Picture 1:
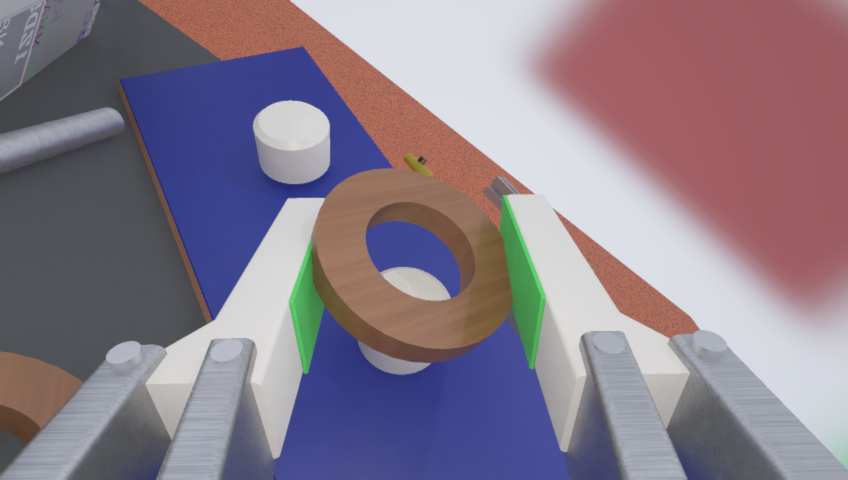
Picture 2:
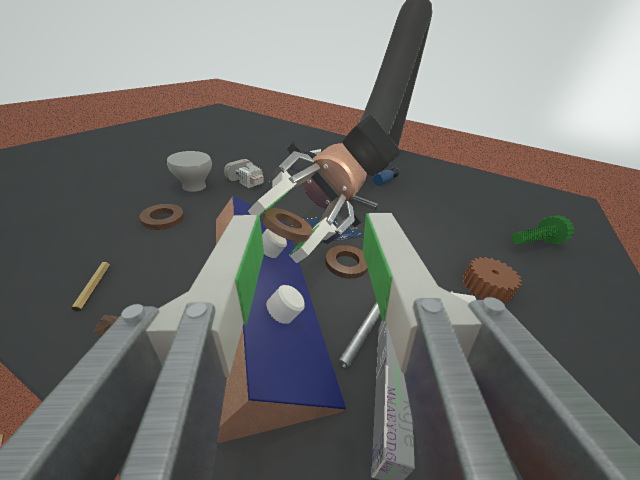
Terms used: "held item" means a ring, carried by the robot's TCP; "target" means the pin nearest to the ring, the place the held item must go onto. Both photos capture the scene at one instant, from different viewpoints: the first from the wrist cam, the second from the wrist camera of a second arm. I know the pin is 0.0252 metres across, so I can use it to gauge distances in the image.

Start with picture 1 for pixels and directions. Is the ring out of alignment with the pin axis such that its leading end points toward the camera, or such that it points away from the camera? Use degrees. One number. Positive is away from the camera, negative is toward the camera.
-4
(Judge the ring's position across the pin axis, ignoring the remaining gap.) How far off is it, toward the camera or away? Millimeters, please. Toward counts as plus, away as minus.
-2.3 mm
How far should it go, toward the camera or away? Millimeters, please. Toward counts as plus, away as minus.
+2.3 mm
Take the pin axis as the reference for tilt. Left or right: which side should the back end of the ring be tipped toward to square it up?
Left
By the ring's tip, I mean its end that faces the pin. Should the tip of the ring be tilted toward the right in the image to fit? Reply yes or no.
yes
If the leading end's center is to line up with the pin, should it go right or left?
Right
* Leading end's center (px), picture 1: (410, 266)
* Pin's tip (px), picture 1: (407, 302)
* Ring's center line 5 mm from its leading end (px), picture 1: (418, 254)
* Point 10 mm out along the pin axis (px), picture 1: (412, 282)
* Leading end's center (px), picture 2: (285, 227)
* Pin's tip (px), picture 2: (277, 236)
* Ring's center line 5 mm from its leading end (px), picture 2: (287, 223)
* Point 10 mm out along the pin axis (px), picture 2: (283, 228)
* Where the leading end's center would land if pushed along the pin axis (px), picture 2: (277, 237)
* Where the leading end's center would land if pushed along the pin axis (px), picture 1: (404, 294)
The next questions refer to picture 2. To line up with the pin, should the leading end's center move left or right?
Left
